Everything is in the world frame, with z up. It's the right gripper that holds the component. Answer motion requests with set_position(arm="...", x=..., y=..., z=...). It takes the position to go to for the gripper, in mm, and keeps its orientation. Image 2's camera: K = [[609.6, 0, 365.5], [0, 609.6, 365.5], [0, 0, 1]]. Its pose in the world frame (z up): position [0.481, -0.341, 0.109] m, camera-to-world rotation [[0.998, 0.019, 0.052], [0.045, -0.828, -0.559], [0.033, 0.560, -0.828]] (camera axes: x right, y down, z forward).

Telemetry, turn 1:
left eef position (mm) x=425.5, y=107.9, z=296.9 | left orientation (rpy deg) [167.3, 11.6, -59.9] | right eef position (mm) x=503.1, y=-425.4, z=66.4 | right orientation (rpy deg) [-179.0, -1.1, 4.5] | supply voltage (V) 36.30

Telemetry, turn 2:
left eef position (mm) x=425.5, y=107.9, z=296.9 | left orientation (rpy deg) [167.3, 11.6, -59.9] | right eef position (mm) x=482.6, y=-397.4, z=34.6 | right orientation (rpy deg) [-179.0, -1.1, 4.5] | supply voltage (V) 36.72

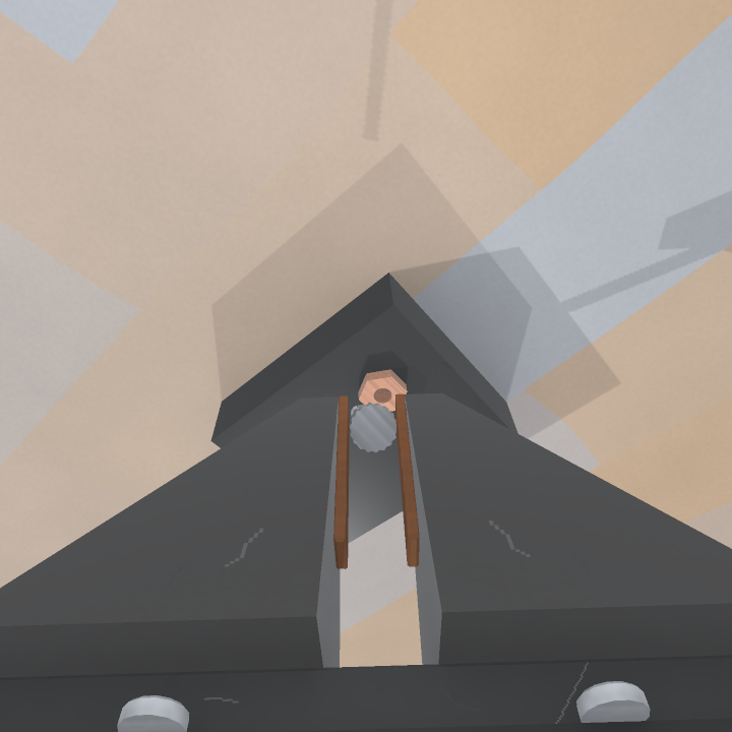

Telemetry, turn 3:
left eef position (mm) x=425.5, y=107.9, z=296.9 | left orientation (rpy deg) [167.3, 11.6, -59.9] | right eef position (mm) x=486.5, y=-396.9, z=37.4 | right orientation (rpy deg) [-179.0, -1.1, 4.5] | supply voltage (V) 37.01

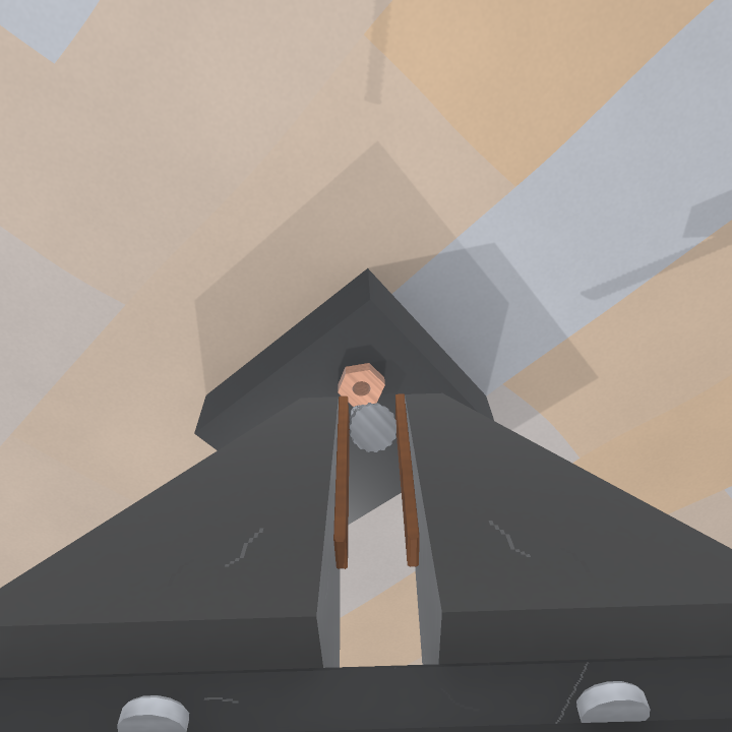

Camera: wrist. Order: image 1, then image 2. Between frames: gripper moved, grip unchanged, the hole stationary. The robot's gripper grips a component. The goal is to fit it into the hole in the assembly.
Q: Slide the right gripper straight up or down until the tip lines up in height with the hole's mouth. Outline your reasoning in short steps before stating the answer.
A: Now at x=486.5, y=-396.9, z=37.4
Move by x=0.0, y=0.0, z=-9.8
x: 486.5 + 0.0 = 486.5
y: -396.9 + 0.0 = -396.9
z: 37.4 - 9.8 = 27.6
Answer: set_position(arm="right", x=486.5, y=-396.9, z=27.6)
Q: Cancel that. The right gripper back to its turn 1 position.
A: set_position(arm="right", x=503.1, y=-425.4, z=66.4)
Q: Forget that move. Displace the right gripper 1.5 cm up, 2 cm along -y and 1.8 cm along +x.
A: set_position(arm="right", x=504.5, y=-416.9, z=52.4)
